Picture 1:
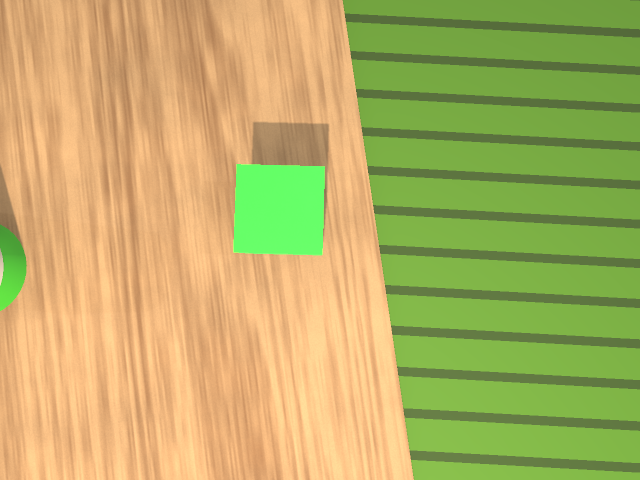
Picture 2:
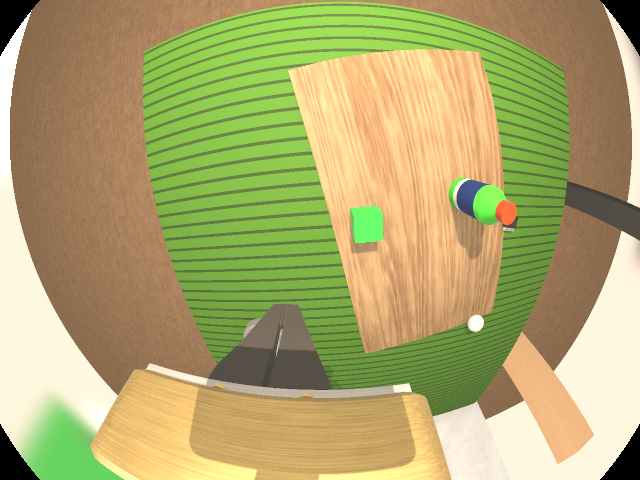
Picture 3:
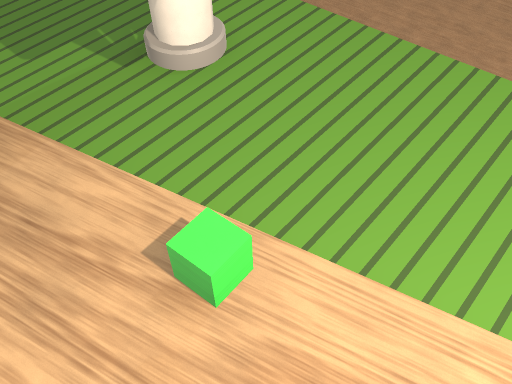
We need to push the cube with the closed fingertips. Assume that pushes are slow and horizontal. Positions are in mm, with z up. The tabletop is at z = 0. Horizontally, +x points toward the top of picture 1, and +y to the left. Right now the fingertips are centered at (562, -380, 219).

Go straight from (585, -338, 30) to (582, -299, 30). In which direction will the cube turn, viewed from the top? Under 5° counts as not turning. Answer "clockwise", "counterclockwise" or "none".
none
